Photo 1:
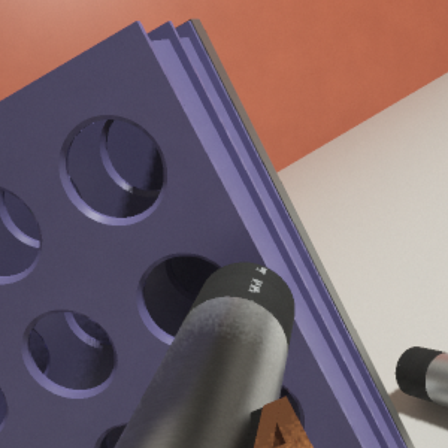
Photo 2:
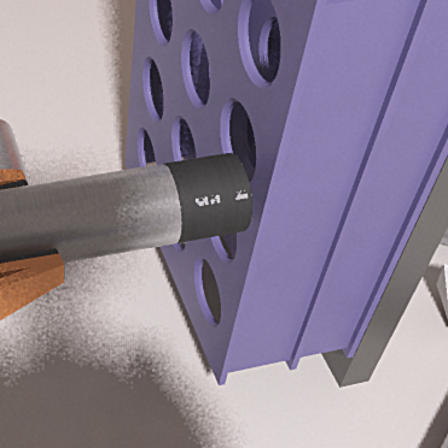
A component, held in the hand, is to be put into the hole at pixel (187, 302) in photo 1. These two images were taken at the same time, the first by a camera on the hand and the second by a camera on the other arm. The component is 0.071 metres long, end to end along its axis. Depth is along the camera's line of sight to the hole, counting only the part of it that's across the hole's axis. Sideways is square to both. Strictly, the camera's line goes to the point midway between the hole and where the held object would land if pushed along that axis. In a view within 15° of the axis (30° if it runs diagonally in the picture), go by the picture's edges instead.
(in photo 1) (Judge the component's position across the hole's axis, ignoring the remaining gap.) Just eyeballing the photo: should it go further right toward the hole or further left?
It should go further left.
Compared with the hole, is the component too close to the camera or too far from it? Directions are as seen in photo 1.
Too close
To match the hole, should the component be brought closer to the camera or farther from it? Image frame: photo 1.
Farther
